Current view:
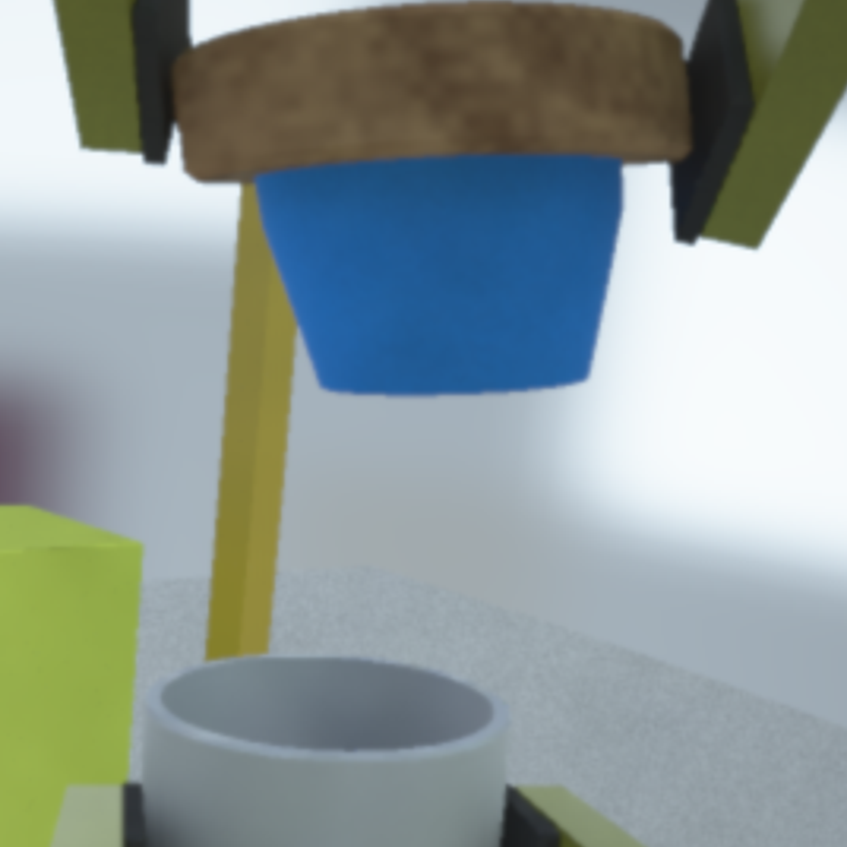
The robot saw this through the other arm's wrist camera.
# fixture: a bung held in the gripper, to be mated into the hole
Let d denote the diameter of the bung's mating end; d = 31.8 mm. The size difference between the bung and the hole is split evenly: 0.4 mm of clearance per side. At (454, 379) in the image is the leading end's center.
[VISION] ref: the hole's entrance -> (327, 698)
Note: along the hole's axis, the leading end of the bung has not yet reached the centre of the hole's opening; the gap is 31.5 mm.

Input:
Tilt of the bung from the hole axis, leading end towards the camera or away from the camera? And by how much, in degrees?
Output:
Away, 3.9 degrees
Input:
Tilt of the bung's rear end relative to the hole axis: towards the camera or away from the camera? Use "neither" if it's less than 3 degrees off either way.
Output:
Towards
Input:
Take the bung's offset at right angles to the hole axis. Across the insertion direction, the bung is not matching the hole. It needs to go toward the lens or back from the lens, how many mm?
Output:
Back from the lens, 3.5 mm.
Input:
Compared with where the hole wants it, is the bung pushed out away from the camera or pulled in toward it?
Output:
Pulled in
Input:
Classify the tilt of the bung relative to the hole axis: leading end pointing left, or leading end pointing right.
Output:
Right
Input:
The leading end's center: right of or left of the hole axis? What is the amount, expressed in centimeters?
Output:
Right, 1.05 cm
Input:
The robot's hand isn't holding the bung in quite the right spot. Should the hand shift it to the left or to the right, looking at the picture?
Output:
It should shift it to the left.
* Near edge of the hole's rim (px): (317, 750)
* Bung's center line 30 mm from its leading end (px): (426, 47)
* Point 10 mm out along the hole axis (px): (331, 597)
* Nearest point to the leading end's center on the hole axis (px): (338, 371)
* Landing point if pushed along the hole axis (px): (436, 715)
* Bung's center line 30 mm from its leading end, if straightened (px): (458, 51)
